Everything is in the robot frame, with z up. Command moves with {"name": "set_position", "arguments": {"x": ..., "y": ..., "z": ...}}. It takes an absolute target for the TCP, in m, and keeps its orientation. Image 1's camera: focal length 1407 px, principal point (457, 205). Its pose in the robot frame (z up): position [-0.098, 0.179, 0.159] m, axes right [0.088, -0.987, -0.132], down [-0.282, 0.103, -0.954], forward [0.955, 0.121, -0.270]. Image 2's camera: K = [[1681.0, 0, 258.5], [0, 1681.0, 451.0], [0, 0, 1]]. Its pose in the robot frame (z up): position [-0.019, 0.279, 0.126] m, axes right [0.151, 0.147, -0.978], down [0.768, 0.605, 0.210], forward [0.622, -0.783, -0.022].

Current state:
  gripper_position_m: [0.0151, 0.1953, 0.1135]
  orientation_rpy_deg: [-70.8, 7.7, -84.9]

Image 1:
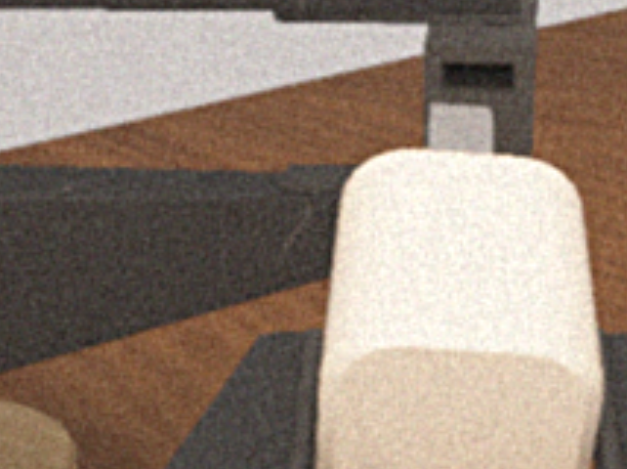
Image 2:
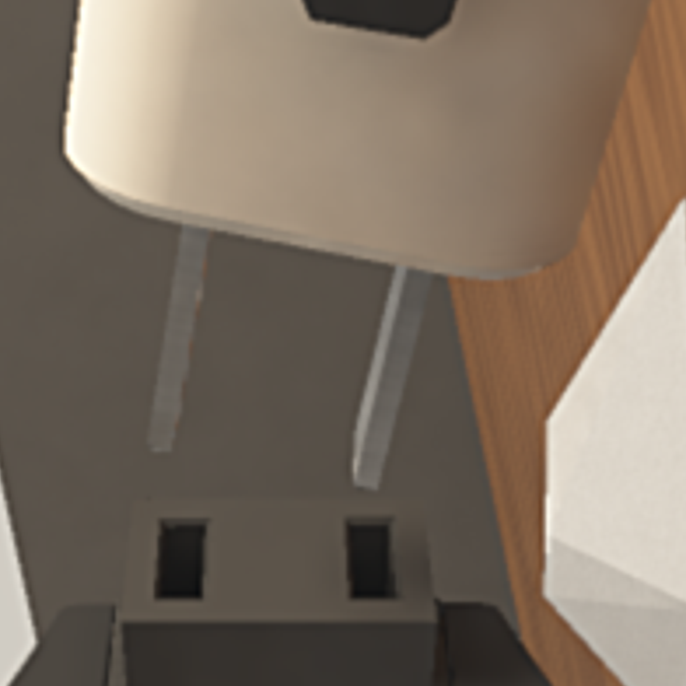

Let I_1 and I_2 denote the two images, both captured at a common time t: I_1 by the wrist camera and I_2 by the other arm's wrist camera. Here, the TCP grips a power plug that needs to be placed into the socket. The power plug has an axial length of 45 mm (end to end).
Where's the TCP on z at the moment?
0.1135 m
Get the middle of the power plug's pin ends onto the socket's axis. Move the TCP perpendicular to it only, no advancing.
{"name": "set_position", "arguments": {"x": 0.0152, "y": 0.1937, "z": 0.1125}}
